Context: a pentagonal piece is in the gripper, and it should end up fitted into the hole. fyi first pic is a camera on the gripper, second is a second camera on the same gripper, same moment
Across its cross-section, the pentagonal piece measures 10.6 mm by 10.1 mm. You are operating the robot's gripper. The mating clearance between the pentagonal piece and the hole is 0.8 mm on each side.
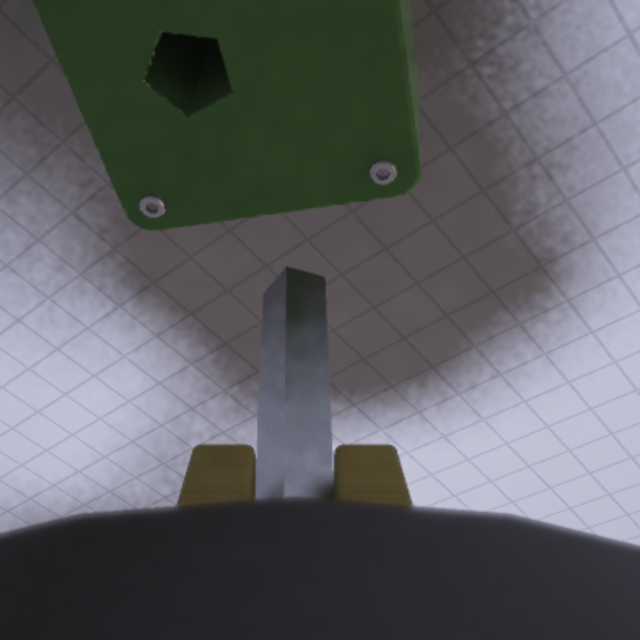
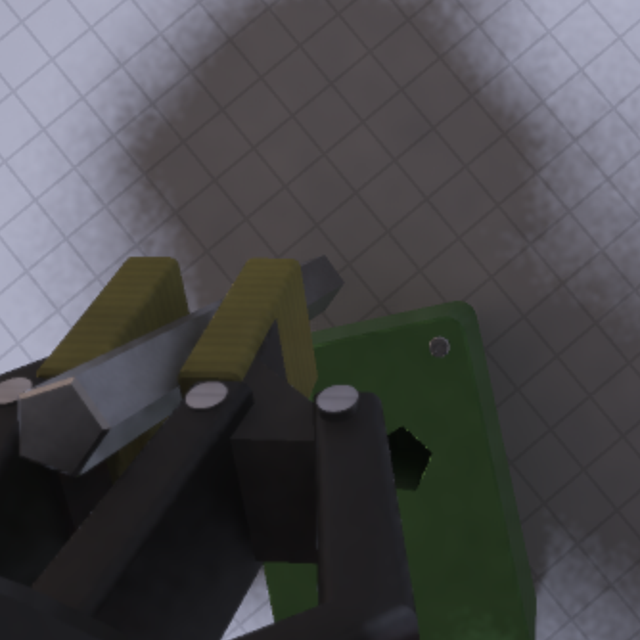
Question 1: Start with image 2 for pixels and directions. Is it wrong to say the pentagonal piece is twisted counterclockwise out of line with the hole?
Yes
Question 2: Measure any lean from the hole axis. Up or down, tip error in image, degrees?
Up 5°
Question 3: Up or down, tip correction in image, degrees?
Down 5°
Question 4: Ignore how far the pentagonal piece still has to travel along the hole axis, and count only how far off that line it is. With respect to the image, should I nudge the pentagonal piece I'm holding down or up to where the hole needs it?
down
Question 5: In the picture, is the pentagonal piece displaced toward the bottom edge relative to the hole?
No
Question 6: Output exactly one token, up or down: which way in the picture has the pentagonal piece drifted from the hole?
up
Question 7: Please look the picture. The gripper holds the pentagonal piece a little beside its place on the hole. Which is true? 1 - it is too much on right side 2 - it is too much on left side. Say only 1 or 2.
2
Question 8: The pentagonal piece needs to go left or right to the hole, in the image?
Right
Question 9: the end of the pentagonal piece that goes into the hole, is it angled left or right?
right
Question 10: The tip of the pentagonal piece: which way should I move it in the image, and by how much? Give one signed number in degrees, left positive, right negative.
4°
